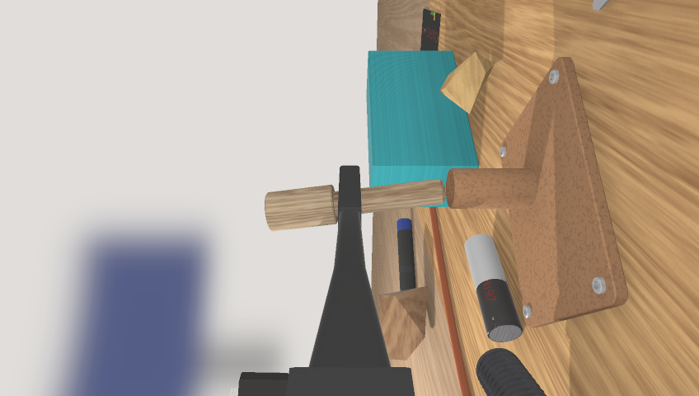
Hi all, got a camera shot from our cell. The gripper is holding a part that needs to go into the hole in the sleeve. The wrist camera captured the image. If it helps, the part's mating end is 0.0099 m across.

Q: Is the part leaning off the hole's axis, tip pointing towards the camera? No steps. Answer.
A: Yes

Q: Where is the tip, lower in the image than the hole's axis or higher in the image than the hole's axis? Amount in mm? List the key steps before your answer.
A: Tip at [444, 191], hole at [450, 188]
Gap along the axis ≈ 1.9 mm
Pushed straight in, it lands at [449, 191]
Its miss has a component of 2.5 px down in the image
Scale that way ≈ 2.63 px/mm
Offset = 2.5 / 2.63 = 1.0 mm
So: 1.0 mm lower

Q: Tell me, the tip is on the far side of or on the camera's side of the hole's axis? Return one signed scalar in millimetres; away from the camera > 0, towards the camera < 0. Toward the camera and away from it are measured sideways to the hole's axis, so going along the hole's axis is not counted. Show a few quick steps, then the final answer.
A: Tip at [444, 191], hole at [450, 188]
Gap along the axis ≈ 1.9 mm
Pushed straight in, it lands at [449, 191]
Its miss has a component of 0.9 px away from the camera
Scale that way ≈ 0.6 px/mm
Offset = 0.9 / 0.6 = 1.5 mm
So: 1.5

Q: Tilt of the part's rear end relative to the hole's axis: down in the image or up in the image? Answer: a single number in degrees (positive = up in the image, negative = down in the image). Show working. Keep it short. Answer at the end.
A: Tip at [444, 191]
50 mm back along its center line: [315, 206]
If it were straight, that would be at [313, 191]
The difference has a component of 15.6 px down in the image
At about 2.59 px/mm, that's 15.6 / 2.59 = 6.0 mm
Its rear end leans asin(6.0 / 50) = 7° that way, so its tip points up in the image
So: -7

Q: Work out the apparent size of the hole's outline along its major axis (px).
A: 27

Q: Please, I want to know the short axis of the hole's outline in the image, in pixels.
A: 6

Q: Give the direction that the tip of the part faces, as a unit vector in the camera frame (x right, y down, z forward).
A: [0.99, -0.12, -0.07]

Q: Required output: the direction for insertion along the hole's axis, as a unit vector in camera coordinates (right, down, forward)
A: [1.00, 0.00, 0.00]

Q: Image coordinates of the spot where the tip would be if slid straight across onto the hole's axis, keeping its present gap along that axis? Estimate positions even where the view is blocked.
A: [444, 188]
